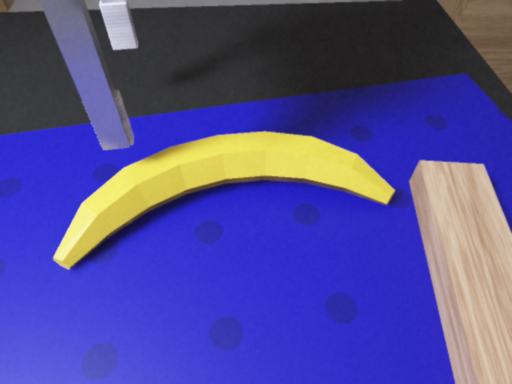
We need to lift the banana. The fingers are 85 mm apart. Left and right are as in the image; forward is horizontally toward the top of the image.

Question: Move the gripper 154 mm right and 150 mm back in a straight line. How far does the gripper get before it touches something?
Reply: All the way
